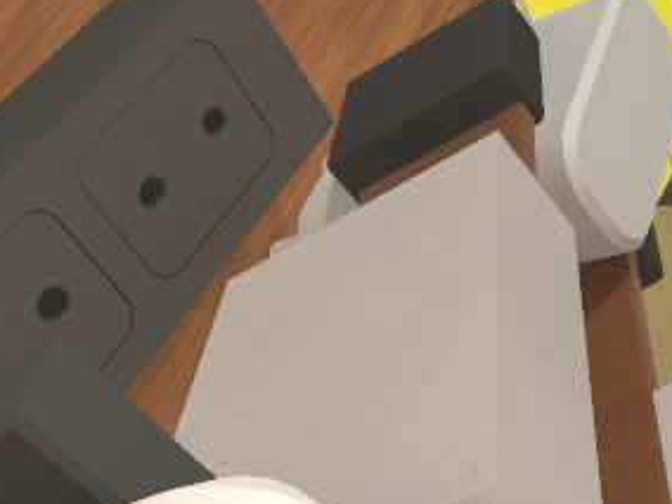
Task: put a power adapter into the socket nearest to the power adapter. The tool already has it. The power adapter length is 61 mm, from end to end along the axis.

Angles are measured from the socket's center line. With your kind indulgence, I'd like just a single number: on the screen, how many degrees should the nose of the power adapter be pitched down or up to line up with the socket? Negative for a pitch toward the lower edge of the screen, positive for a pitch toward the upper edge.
+14.7°
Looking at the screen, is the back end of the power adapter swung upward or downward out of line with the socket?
upward
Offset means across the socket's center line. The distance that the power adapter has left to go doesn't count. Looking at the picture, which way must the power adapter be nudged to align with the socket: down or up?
Up
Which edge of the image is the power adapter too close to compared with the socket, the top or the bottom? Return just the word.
bottom
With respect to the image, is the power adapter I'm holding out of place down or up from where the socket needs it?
down
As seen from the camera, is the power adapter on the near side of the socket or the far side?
near
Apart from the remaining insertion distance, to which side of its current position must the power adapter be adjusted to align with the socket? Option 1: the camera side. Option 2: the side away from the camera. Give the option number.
2
